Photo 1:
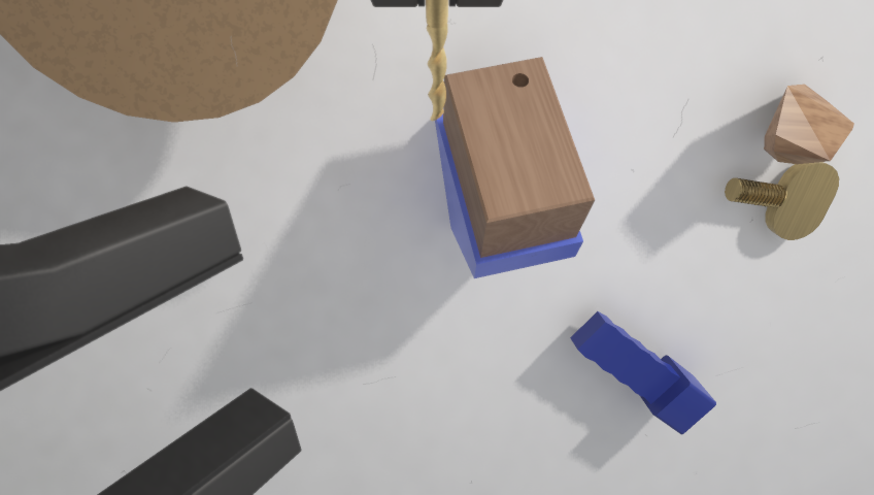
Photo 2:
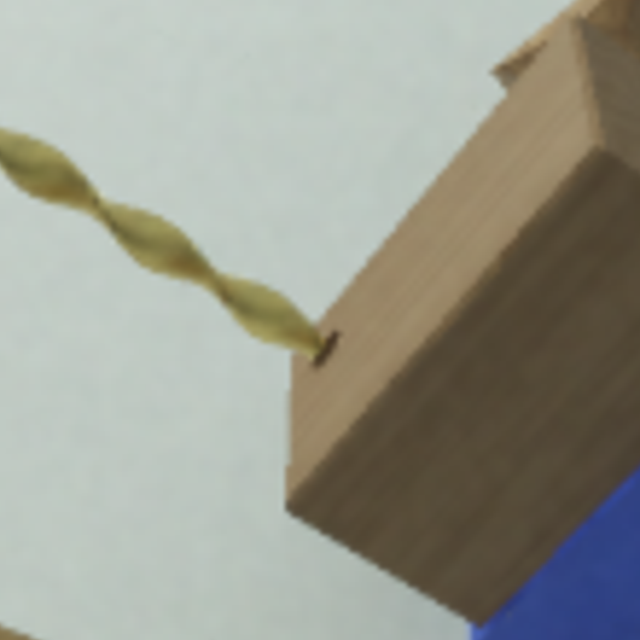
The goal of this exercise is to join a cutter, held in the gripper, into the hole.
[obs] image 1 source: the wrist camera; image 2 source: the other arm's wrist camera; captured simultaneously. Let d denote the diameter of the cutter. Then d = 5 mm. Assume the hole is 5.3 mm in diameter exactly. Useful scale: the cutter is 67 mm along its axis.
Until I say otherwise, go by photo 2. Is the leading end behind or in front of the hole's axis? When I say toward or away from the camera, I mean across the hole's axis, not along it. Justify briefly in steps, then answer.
Photo 2: leading end at (316, 346), hole at (325, 350)
Photo 1: leading end at (436, 115), hole at (520, 80)
Let g be the gap along the axis, d the offset away from photo 2's camera, and s the offset downward in photo 2
s ≈ 0.2 mm
In photo 2 it looks 0.9 mm out along the axis: 0.96 g + 0.29 d = 0.9
In photo 1 it looks -21.1 mm across the axis (right is positive): 0.64 d - 0.77 s = -21.1
Solving: g = 10.8 mm, d = -32.7 mm
Answer: In front
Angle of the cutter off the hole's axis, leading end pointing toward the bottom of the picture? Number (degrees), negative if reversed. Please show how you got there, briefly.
Leading end at (316, 346)
30 mm back along its center line: (48, 175)
If it were straight, that would be at (48, 175)
The difference has a component of 0.0 px toward the bottom of the picture
At about 11.05 px/mm, that's 0.0 / 11.05 = 0.0 mm
Its back end leans asin(0.0 / 30) = 0° that way
Answer: 0
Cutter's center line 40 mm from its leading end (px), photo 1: (436, 10)
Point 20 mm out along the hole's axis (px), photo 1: (529, 35)
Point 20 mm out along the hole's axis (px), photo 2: (175, 254)
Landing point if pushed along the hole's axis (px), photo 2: (406, 404)
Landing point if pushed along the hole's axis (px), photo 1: (436, 136)
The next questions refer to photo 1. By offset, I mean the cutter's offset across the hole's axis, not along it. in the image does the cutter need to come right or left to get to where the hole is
right
